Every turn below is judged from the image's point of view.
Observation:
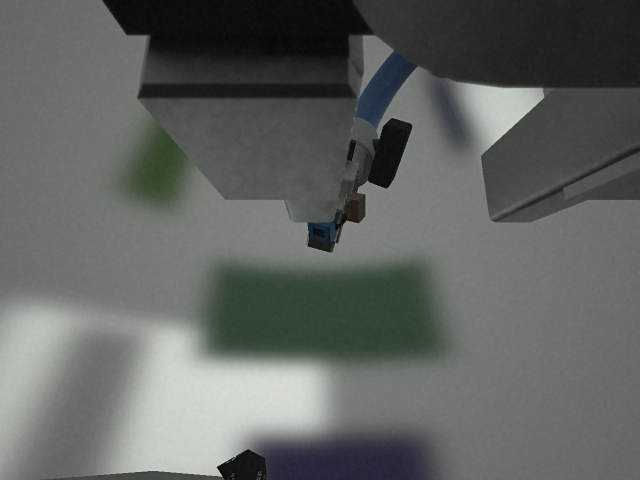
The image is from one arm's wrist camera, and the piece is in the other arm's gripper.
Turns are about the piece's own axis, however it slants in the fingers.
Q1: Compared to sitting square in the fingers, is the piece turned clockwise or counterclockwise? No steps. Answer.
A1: Counterclockwise
